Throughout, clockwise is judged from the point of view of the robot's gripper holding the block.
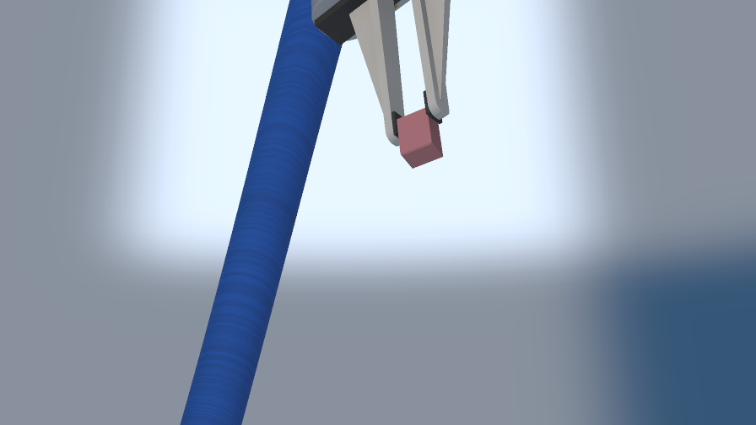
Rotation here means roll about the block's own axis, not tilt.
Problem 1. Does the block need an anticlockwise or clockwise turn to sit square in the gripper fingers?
Clockwise
